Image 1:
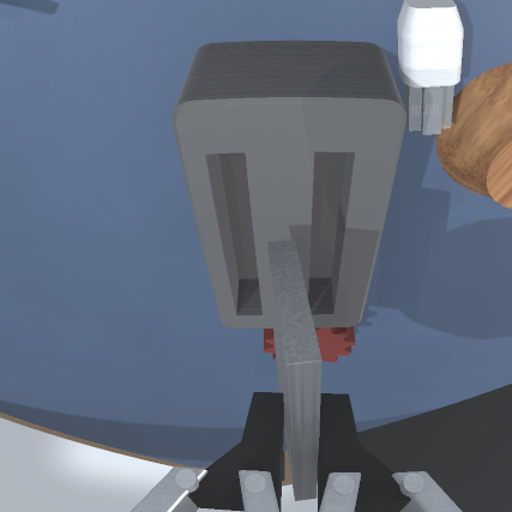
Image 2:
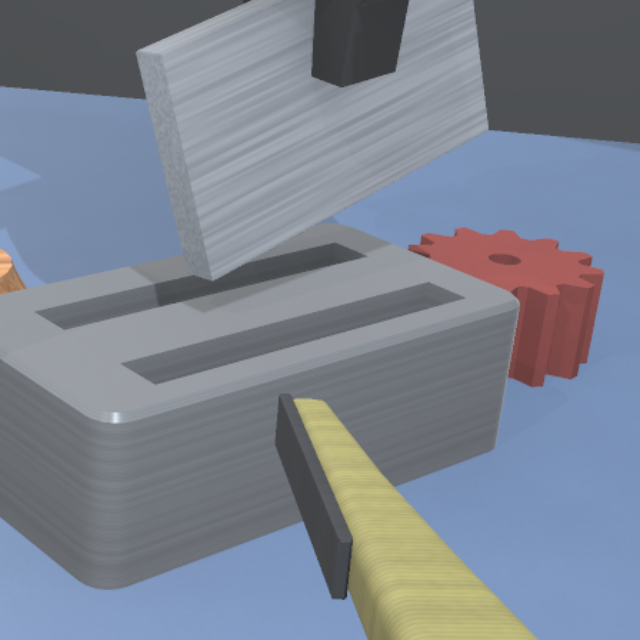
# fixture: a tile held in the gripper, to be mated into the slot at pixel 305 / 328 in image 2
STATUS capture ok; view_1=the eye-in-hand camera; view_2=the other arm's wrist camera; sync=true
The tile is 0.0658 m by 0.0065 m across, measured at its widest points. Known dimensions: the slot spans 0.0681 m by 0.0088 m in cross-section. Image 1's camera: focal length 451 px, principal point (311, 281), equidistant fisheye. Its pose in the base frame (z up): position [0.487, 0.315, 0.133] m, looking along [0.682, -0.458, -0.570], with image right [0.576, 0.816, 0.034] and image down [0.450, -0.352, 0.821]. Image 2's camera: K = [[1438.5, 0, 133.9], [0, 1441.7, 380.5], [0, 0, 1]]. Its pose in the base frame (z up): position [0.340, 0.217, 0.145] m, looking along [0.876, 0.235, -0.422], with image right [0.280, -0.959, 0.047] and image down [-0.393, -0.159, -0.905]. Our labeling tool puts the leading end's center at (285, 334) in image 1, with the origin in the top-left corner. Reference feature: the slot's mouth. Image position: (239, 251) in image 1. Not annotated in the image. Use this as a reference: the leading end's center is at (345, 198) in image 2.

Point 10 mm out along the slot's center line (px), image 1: (236, 281)
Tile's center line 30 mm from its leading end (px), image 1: (300, 423)
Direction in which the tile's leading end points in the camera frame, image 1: [-0.16, -0.65, 0.75]
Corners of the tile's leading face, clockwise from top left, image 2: (187, 273), (461, 126), (488, 130), (212, 282)
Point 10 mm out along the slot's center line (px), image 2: (311, 270)
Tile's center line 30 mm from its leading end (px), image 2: (316, 28)
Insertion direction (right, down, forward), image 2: [-0.05, 0.91, 0.42]
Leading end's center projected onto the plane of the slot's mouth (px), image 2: (336, 283)
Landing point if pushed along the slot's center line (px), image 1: (285, 289)
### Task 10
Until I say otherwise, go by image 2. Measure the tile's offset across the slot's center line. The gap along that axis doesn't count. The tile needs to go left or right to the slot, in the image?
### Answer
Left
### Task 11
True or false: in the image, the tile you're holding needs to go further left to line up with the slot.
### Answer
True
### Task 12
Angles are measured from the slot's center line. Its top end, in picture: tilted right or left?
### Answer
left
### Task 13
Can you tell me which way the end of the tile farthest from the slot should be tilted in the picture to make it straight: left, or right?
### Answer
Right
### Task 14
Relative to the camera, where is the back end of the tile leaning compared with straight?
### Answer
Toward the camera
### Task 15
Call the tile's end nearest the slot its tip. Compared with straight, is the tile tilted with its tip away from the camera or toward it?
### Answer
It's tilted with its tip away from the camera.
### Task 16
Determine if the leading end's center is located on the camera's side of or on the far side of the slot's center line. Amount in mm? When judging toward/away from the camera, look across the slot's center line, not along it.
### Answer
Far side, 22.0 mm
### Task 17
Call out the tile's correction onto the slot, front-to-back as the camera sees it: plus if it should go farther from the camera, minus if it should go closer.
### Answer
-22.0 mm
